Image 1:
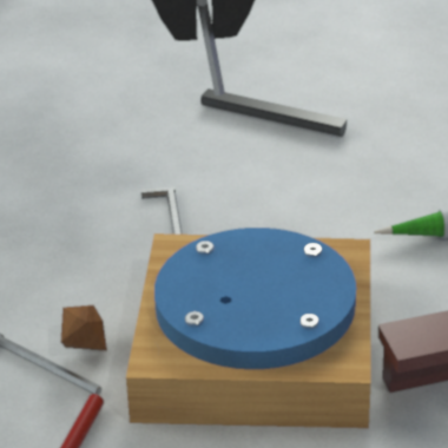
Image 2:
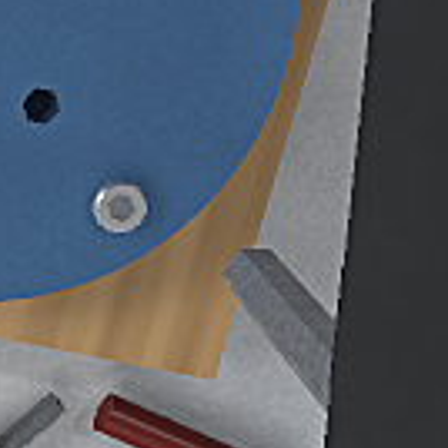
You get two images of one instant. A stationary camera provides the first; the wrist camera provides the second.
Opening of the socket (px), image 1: (225, 300)
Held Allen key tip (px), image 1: (219, 92)
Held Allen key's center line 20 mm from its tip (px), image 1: (210, 42)
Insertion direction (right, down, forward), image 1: [-0.03, 0.82, 0.58]
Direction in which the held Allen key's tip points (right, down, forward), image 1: [0.10, 0.78, 0.61]
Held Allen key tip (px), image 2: (250, 270)
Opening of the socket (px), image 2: (41, 106)
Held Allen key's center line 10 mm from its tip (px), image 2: (296, 325)
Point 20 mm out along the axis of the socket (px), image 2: (70, 129)
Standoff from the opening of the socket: 90 mm
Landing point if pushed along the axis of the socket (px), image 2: (39, 106)
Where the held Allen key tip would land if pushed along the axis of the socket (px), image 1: (225, 299)
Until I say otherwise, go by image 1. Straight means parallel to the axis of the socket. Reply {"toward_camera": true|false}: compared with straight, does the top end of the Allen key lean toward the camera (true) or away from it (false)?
{"toward_camera": true}
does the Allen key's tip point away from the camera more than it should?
yes
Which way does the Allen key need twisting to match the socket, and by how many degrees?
Clockwise, 11°
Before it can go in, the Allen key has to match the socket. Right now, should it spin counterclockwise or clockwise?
clockwise
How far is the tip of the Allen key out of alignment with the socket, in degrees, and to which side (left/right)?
8 degrees, right
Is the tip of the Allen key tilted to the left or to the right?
The tip is tilted to the right.
